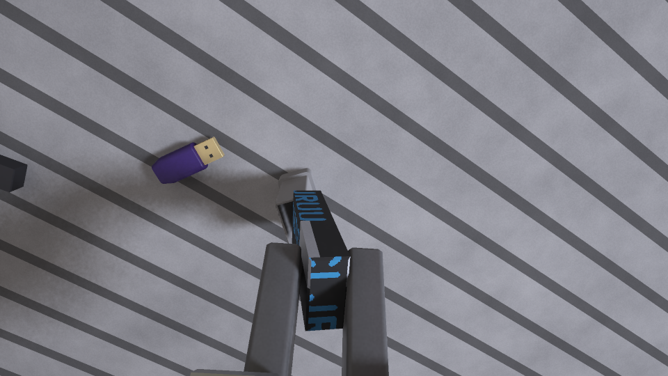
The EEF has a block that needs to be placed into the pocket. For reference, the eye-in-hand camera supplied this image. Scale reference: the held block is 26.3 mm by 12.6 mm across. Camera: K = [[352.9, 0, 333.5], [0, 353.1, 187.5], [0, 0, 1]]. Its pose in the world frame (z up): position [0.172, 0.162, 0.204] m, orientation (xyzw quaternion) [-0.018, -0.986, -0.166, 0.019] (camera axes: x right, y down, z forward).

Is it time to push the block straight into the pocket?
No. Tilt the block's tail end 8° left, pivoting on its tip. Twist it 19° counterclockwise, as seen from its tail end. Shift the block 2.8 mm left and 8.8 mm farther from the camera. Then slide it straight in.
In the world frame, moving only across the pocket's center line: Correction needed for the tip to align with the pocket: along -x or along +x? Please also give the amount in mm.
+x, 4.1 mm
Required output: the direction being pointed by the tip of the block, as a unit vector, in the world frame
[0.14, 0.00, -0.99]
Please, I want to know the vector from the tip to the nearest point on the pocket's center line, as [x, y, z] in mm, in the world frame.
[4.1, 8.2, 0.0]
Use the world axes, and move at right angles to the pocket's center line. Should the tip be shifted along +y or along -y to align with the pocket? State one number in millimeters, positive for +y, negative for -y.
8.2
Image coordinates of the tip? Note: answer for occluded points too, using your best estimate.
[305, 216]
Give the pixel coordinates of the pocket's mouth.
[299, 226]
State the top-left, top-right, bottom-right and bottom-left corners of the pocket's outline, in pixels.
[277, 205], [304, 198], [319, 246], [294, 253]
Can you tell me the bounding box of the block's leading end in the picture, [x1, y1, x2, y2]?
[293, 191, 318, 239]
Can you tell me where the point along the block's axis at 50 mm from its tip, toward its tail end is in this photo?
[321, 272]
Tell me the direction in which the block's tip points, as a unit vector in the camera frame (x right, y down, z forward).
[-0.18, -0.31, 0.93]
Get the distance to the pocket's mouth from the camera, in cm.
17.9 cm
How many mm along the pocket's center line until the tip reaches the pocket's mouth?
6.5 mm
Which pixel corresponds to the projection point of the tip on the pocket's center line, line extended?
[298, 232]
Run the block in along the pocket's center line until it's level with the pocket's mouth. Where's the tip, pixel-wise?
[306, 210]
